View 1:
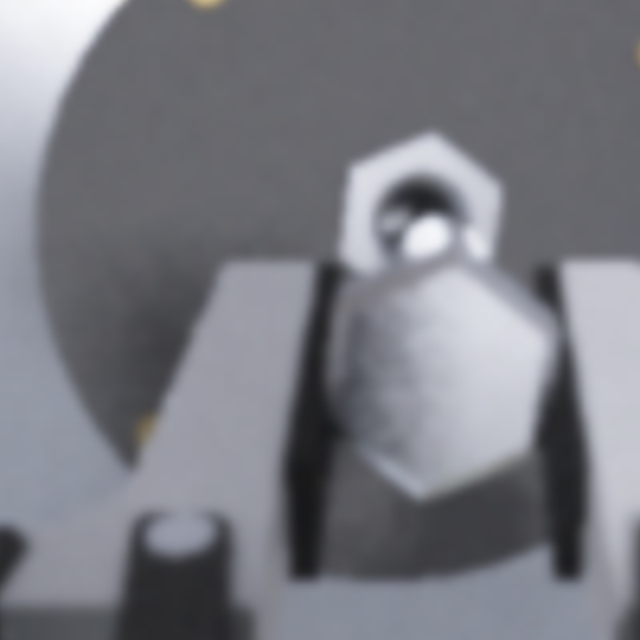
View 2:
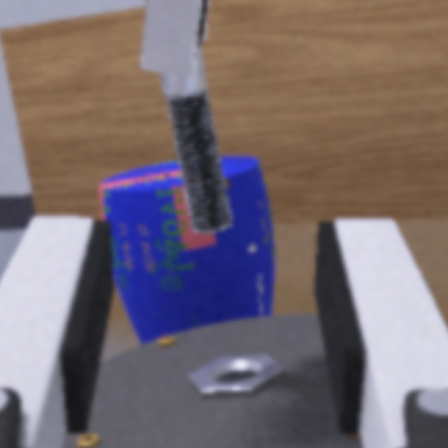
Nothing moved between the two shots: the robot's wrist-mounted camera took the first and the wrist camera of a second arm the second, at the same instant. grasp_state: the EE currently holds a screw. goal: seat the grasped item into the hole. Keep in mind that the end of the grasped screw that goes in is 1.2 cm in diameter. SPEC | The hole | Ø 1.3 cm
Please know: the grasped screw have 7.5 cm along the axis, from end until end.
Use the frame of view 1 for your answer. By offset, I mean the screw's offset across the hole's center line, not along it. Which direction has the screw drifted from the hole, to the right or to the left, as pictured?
It has drifted to the left.
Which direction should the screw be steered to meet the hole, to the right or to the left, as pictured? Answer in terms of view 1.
It should be steered to the right.
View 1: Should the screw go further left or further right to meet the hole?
right
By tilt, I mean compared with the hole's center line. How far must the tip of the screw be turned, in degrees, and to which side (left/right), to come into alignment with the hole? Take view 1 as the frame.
10 degrees, left
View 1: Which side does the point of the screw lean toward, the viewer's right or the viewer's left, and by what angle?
The viewer's right, 10°
